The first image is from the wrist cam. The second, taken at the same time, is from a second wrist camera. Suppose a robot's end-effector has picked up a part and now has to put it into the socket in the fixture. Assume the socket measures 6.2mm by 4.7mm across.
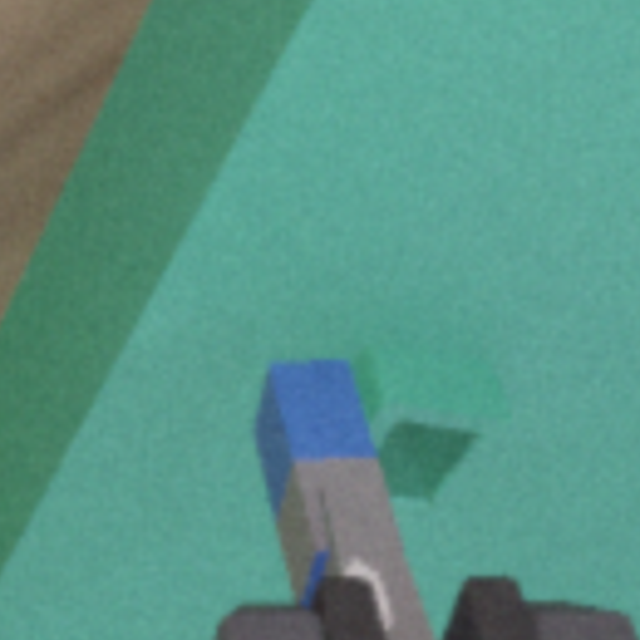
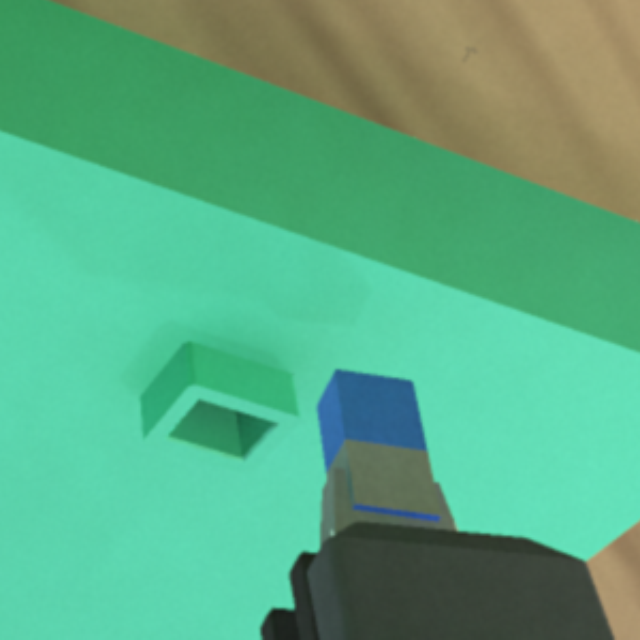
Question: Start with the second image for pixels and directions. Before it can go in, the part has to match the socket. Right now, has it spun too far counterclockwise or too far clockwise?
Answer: counterclockwise
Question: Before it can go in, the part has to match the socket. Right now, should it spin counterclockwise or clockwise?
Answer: clockwise
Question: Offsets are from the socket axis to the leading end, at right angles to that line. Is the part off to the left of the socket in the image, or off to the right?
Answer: It's off to the right.
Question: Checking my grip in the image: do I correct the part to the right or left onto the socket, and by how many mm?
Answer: Left, 10.1 mm
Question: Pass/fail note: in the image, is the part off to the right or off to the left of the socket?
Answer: Off to the right
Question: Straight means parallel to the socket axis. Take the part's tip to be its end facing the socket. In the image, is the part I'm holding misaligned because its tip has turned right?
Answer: Yes
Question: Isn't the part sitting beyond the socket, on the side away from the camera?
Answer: No
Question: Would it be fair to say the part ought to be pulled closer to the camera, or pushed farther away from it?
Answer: pushed
